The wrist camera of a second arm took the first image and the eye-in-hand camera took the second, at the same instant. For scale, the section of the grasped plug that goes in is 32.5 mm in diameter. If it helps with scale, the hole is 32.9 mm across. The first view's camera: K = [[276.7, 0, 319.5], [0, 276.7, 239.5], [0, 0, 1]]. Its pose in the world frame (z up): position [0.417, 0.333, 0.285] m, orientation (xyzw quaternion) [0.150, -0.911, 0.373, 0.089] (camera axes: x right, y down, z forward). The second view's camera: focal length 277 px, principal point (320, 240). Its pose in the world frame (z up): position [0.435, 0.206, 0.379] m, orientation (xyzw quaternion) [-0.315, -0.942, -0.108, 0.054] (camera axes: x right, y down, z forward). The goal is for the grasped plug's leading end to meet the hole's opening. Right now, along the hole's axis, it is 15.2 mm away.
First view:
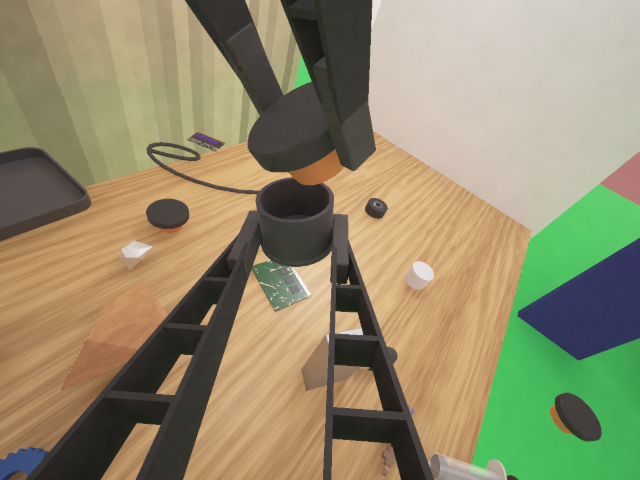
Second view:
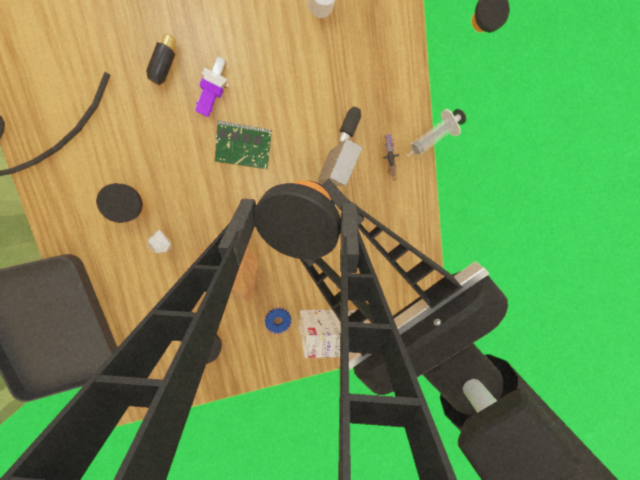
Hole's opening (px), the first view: (295, 197)
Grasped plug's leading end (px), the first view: (321, 161)
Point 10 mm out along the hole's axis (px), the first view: (293, 178)
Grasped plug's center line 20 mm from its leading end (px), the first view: (300, 123)
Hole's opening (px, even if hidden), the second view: (303, 217)
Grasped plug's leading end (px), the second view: (307, 201)
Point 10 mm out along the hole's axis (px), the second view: (302, 221)
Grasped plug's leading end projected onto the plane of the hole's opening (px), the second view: (310, 197)
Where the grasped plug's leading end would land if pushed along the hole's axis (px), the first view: (321, 190)
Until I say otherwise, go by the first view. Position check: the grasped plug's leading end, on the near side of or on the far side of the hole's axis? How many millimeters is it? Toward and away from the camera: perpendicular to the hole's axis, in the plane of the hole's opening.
Far side, 5.3 mm
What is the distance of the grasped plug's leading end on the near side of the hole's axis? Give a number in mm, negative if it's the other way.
-5.3
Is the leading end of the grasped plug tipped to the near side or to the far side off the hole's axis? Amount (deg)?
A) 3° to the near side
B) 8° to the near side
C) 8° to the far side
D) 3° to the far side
C
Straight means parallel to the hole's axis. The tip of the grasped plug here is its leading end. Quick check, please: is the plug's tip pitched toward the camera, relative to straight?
No
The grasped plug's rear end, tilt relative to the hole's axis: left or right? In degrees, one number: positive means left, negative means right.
26
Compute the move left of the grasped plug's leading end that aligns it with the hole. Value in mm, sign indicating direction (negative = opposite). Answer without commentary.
12.7
